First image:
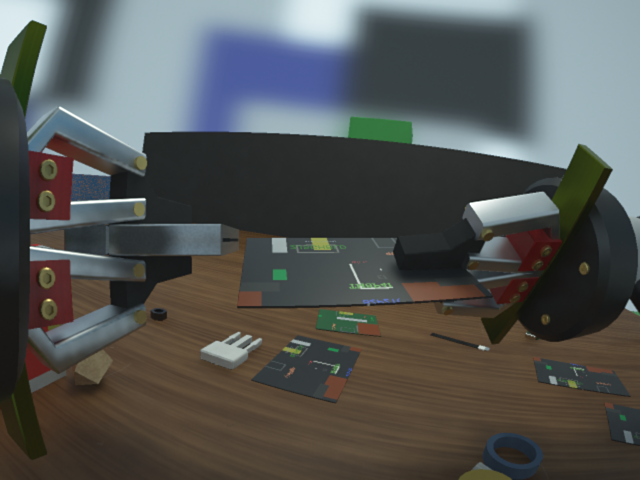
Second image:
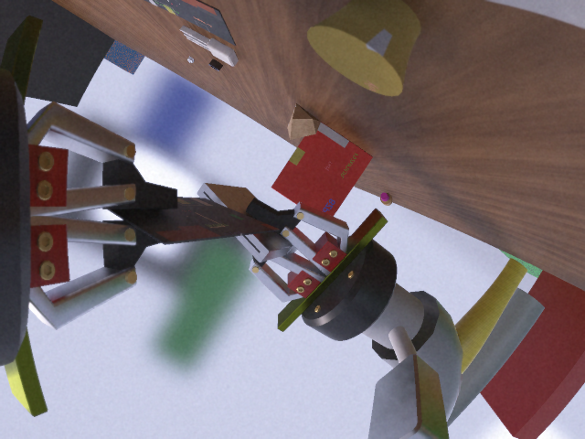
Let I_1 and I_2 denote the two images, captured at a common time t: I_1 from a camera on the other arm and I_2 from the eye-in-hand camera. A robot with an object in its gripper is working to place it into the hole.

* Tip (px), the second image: [239, 213]
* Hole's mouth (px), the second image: [230, 220]
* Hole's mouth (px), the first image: [232, 240]
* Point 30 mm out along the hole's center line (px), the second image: [198, 222]
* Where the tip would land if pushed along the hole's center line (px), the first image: [230, 266]
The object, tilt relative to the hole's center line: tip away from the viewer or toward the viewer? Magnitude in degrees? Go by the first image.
0.0°
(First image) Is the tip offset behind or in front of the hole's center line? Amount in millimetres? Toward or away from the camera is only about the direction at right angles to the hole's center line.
In front, 3.9 mm
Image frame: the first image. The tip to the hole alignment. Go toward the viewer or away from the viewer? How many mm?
Away, 3.9 mm
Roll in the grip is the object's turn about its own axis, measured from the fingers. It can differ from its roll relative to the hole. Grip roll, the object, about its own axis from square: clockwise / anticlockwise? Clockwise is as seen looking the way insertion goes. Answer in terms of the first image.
Clockwise
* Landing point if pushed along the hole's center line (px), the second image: [243, 213]
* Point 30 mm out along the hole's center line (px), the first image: [311, 240]
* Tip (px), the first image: [242, 266]
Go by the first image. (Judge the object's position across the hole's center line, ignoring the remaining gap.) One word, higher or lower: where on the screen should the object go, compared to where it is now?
higher
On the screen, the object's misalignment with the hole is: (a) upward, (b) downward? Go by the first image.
(b) downward
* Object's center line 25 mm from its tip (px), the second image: [214, 213]
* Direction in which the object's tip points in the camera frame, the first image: [-0.99, 0.00, -0.14]
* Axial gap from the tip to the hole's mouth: 4.3 mm
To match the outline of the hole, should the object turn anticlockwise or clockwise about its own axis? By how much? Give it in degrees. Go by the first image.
Clockwise, 22.1°
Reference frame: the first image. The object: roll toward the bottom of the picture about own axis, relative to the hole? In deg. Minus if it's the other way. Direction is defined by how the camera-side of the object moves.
22.1
